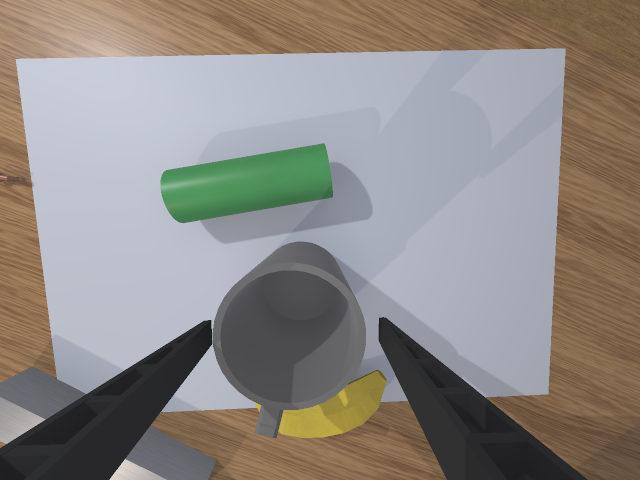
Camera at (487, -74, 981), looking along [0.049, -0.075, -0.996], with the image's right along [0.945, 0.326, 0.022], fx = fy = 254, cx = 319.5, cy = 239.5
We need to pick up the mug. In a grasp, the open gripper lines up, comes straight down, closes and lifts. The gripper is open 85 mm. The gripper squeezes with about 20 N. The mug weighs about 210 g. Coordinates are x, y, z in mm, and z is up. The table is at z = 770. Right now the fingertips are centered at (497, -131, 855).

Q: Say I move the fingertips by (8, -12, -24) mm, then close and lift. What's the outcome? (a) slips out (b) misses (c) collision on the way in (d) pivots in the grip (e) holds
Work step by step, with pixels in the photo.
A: Open fingertips: (234, 336) and (373, 333)
Their height above the table: 61 mm
Way in: clear.
The fingers overlap it by 38 mm from their tips.
Width at the pads: 65 mm
Once gripped, the pads press on it about 20° from head-on.
Weight: about 210 g
Center of mass: (295, 308), 11 mm horizontally from the middle of where it's gripped
The pads can hold that.
Answer: e
